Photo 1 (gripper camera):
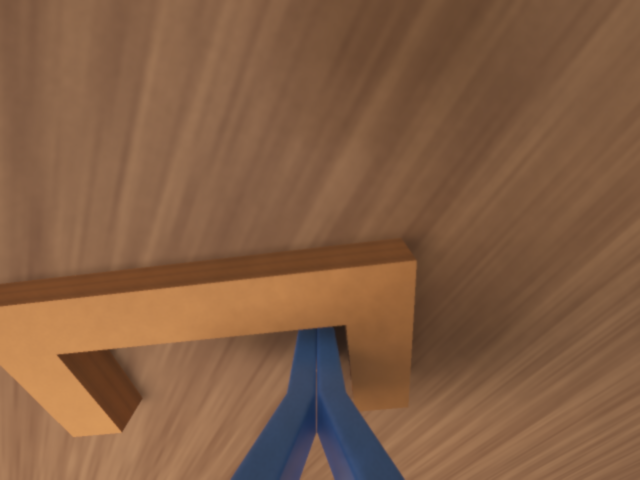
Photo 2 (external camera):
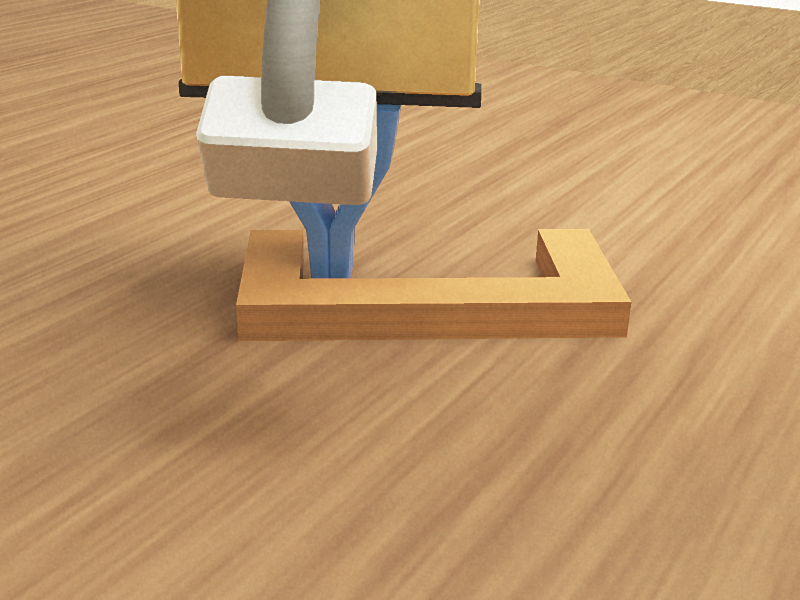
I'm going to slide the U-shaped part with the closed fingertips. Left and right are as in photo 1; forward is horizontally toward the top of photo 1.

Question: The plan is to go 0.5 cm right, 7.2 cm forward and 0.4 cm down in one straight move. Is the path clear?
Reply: No.
